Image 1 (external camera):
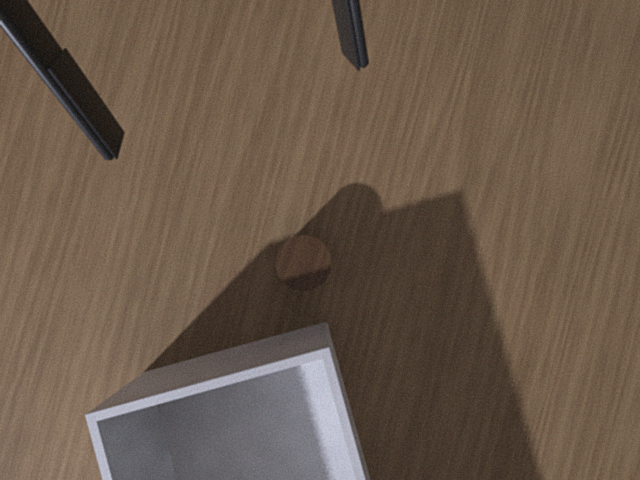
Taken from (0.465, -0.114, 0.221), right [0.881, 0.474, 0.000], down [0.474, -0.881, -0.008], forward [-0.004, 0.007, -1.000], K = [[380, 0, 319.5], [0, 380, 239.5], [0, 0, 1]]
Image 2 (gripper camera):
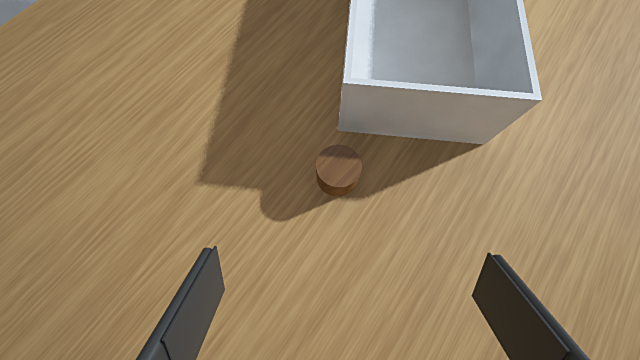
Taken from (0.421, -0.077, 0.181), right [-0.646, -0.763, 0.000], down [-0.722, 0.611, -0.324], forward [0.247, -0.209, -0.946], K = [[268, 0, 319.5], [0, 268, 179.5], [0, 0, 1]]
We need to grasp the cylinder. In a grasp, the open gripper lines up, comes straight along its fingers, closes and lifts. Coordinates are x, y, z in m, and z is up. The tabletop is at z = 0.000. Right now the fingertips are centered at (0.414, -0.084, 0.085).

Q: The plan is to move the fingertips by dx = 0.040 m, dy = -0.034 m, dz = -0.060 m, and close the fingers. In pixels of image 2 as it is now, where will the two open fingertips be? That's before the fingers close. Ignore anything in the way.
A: (265, 179) and (407, 182)

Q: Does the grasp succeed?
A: No
